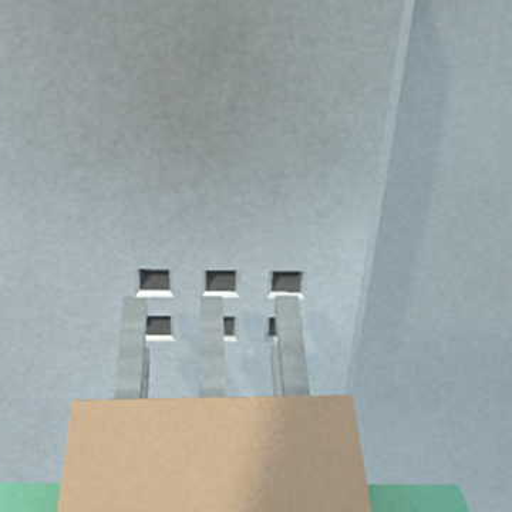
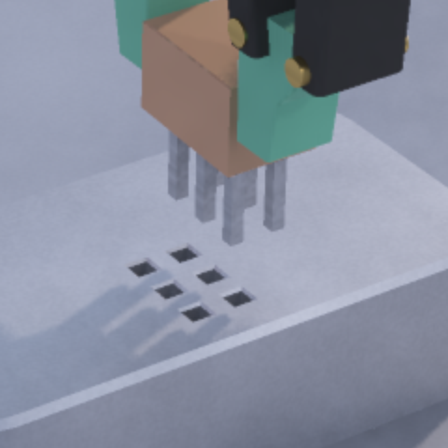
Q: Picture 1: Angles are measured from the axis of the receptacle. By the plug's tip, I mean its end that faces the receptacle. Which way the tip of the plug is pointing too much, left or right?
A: It points too much to the left.
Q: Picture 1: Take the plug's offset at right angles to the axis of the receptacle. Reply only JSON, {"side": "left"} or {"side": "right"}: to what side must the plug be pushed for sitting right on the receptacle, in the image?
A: {"side": "right"}
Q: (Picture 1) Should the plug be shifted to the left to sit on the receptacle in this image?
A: No
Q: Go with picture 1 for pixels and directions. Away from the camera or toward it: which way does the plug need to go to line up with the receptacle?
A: away
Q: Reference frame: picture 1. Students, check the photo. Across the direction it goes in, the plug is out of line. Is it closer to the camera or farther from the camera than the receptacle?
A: Closer
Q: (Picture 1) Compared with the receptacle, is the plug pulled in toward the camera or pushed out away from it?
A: Pulled in
